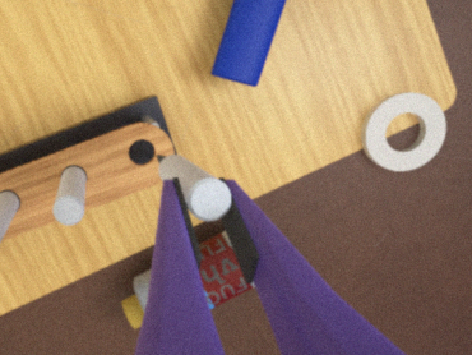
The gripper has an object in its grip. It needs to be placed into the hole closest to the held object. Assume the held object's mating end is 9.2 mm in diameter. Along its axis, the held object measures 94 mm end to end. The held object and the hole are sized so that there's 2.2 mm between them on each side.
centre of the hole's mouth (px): (141, 152)
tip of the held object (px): (158, 156)
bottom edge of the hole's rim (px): (141, 166)
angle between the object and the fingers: 23.8 degrees
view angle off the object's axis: 11.6 degrees
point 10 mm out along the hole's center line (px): (144, 156)

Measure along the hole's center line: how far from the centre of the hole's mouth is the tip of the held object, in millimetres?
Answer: Hard to tell when looking along the axis: probably 0 to 19 mm. A look from the side would help.
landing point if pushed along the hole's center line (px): (155, 152)

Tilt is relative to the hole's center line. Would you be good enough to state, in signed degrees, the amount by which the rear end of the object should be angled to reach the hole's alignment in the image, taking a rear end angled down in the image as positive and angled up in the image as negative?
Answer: +3.8°

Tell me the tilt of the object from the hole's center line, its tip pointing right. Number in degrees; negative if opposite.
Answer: -0.5

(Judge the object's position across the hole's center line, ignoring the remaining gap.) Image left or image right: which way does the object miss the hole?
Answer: Image right

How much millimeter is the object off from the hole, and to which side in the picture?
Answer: 7 mm to the right

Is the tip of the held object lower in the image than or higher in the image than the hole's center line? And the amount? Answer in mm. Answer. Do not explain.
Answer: 0 mm
